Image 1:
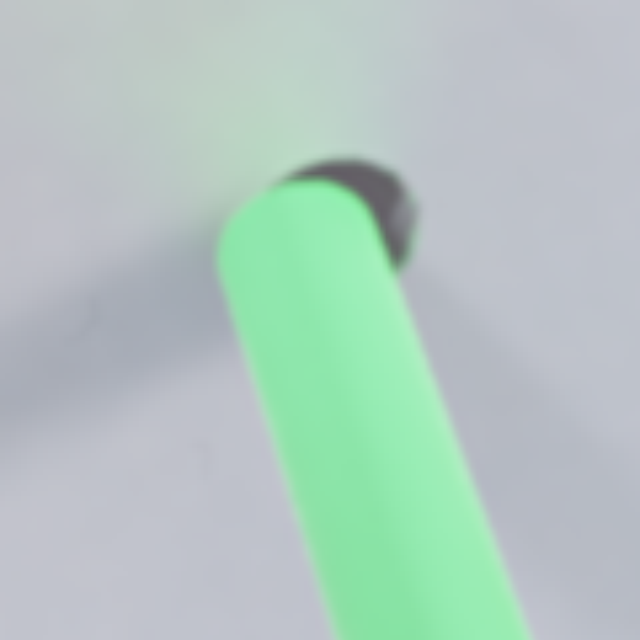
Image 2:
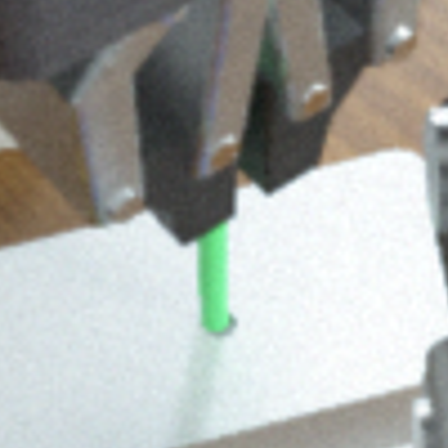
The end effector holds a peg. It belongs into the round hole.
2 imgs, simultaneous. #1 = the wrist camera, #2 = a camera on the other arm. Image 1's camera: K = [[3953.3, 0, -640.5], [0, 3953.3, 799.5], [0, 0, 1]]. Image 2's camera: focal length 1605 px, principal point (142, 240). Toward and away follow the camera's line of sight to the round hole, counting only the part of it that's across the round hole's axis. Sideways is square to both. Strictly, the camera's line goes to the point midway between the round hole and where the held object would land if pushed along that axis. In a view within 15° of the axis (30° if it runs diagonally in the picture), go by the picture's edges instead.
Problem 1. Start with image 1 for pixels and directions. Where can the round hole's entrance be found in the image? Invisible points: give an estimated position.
(332, 234)
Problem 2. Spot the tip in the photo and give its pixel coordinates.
(296, 250)
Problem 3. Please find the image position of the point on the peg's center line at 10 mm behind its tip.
(357, 425)
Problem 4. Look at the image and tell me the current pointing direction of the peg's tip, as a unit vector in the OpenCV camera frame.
[0.01, -0.62, 0.78]
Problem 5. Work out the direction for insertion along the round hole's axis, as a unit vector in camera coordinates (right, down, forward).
[0.01, -0.62, 0.78]
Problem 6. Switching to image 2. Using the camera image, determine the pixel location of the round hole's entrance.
(220, 323)
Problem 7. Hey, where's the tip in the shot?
(213, 319)
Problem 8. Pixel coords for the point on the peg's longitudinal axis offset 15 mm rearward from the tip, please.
(212, 264)
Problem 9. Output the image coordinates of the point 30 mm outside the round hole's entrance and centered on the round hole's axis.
(218, 207)
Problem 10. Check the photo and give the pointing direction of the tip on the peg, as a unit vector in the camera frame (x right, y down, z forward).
[0.05, 0.60, 0.80]
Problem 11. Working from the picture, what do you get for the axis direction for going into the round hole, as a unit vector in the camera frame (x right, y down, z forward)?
[0.05, 0.60, 0.80]
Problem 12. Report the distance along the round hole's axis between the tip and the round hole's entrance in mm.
0.1 mm
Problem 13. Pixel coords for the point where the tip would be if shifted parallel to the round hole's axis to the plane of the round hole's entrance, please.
(213, 319)
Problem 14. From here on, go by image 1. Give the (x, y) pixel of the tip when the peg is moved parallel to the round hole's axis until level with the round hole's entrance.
(295, 247)
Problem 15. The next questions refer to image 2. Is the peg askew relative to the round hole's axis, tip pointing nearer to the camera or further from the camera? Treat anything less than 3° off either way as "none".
none
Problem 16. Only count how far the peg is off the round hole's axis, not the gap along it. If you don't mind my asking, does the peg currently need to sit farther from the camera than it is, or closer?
closer
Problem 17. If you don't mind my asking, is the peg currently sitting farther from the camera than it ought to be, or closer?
farther
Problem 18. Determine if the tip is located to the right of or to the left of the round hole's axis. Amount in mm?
1.0 mm left
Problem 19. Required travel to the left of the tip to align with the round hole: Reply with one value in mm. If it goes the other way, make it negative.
-1.0
